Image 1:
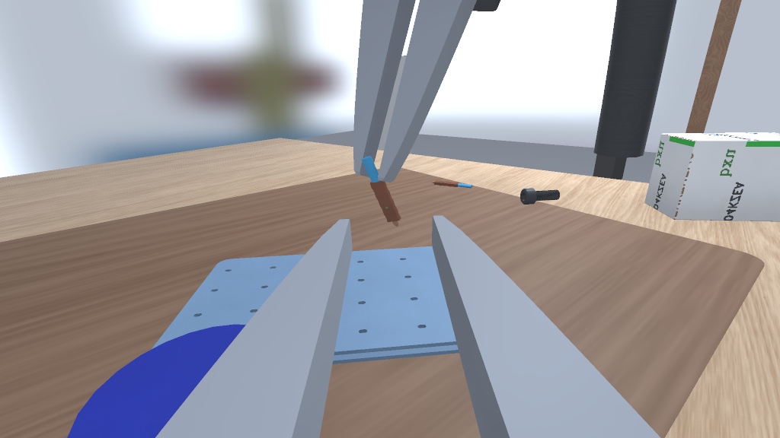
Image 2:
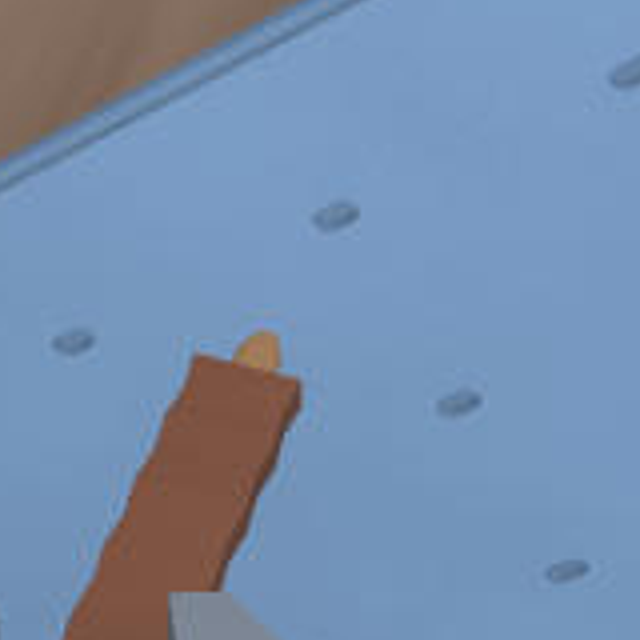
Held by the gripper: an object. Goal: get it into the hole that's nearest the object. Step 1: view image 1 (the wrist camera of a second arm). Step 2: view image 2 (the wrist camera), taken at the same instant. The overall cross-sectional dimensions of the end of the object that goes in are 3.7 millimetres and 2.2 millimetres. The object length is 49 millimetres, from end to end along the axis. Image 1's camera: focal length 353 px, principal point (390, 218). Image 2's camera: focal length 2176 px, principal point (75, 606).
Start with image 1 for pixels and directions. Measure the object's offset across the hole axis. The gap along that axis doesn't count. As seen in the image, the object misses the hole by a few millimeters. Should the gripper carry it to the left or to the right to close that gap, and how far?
To the right, 3 mm
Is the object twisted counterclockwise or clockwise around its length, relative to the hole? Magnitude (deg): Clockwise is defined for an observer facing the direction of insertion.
32 degrees clockwise
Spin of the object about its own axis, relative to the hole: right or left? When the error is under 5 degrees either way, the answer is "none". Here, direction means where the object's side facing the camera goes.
Left
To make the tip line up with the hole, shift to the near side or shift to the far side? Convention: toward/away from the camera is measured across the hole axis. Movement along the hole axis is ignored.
Near side
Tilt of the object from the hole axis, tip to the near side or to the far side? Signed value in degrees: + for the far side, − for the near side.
+7
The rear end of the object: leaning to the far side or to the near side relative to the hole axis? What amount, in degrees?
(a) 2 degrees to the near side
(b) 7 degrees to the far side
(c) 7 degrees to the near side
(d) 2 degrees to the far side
c
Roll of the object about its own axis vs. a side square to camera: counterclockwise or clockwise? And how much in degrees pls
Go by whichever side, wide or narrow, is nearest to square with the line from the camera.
Hard to tell from this view: probably between 74 degrees clockwise and 6 degrees counterclockwise. A closer look or another angle would help.
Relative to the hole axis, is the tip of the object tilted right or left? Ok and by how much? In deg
21 degrees right
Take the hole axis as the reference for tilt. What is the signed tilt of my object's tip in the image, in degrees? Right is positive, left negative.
21°
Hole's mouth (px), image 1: (402, 259)
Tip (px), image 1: (397, 226)
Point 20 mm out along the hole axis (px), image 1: (402, 230)
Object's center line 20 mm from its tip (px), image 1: (384, 199)
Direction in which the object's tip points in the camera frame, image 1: [0.38, 0.82, 0.42]
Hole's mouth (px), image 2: (336, 215)
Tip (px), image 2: (268, 336)
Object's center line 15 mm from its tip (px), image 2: (202, 481)
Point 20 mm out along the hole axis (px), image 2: (327, 350)
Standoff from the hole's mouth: 21 mm
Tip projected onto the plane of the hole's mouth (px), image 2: (282, 192)
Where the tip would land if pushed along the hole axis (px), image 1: (397, 256)
